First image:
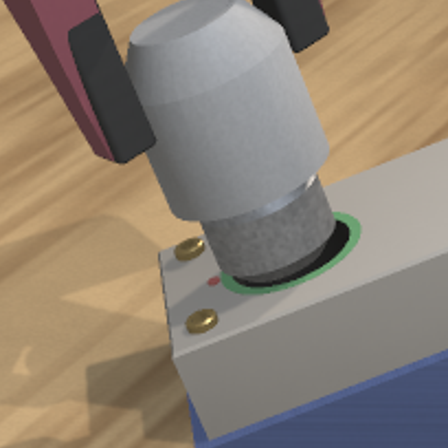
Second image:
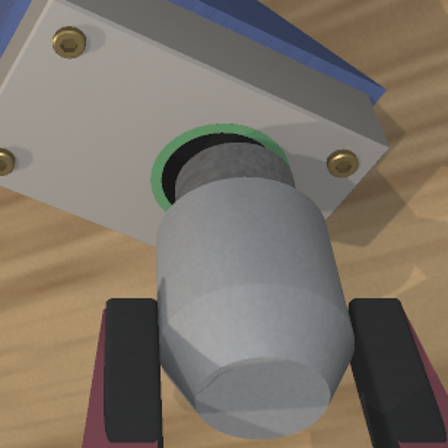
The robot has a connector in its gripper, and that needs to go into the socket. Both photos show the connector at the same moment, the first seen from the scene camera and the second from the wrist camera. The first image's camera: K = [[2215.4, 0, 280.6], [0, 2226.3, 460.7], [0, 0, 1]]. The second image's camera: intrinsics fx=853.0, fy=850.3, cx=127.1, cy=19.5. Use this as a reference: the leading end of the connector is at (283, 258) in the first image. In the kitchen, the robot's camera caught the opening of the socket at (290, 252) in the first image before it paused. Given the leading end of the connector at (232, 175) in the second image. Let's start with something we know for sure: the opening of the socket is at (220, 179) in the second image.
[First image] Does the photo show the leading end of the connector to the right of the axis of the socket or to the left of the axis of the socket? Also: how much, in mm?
1.3 mm left
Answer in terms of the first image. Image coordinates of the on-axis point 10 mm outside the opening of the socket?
(267, 195)
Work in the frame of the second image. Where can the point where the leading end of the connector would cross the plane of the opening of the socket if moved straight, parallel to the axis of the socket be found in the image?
(232, 174)
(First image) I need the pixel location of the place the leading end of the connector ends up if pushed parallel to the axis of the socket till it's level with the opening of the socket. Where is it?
(284, 260)
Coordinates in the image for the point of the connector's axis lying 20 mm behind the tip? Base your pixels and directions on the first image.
(234, 140)
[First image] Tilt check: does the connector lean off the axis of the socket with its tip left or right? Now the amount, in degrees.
0°
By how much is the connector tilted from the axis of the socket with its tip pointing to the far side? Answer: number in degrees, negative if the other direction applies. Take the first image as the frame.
-2
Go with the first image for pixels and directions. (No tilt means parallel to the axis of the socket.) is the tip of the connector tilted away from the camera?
no
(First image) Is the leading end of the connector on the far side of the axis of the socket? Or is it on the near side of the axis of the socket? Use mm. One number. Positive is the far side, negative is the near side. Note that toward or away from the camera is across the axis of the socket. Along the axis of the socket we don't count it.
-1.7
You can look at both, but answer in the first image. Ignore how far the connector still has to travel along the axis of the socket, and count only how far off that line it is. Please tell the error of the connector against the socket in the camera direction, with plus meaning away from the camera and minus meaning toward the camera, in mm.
-1.7 mm
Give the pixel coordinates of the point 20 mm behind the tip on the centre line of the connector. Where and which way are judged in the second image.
(245, 272)
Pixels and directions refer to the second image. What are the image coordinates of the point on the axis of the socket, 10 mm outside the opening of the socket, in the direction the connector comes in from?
(226, 223)
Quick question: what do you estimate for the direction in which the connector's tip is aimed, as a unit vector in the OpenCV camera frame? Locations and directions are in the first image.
[0.36, 0.81, 0.47]
